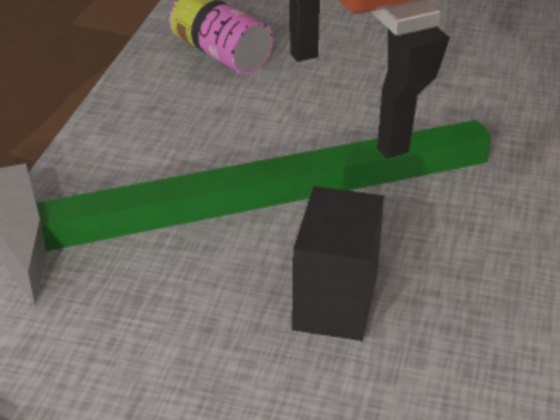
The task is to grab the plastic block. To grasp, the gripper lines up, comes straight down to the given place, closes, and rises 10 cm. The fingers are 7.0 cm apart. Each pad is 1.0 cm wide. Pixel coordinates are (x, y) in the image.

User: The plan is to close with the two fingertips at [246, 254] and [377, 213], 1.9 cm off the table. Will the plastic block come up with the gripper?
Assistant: No
